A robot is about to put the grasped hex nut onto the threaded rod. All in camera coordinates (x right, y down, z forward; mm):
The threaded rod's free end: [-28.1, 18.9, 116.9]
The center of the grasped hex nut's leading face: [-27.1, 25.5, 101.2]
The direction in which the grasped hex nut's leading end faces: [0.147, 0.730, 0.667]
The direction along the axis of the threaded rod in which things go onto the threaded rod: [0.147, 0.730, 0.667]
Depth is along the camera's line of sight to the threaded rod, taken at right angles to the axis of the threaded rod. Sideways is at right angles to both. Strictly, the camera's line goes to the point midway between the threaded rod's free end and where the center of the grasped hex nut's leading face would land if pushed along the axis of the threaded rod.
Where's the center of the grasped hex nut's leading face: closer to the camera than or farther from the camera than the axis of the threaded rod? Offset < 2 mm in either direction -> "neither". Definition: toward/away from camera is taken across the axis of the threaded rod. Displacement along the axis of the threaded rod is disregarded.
closer

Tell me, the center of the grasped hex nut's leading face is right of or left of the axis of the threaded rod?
left

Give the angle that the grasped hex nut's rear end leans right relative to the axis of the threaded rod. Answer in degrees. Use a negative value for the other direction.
0
